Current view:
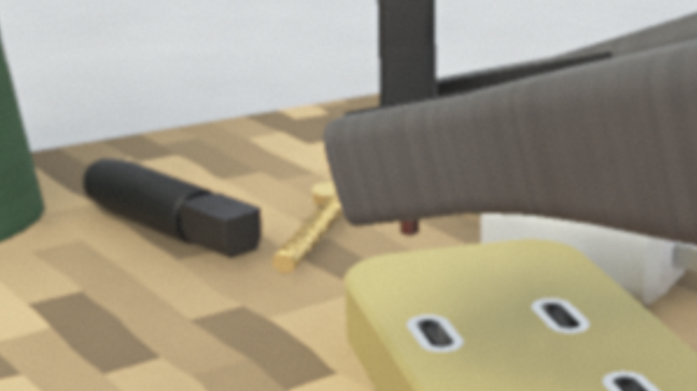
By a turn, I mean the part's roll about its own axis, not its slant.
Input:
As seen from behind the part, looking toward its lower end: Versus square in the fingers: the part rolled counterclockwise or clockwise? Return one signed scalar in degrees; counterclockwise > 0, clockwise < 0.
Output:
31.9
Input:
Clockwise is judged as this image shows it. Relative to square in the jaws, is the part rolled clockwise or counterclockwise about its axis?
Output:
Counterclockwise
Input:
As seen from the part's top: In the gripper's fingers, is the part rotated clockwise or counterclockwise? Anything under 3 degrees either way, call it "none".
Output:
Counterclockwise
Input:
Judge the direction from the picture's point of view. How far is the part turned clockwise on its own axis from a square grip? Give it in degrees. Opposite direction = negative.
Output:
-31.9
